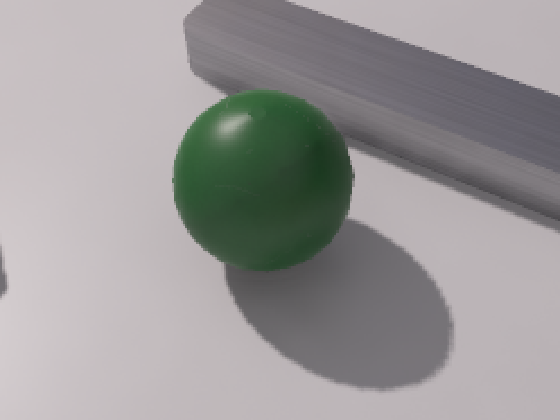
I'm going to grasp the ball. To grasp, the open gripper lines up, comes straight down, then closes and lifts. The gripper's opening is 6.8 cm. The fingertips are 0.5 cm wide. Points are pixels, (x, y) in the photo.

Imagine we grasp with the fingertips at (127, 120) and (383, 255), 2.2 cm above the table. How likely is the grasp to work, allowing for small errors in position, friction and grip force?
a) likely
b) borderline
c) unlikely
a
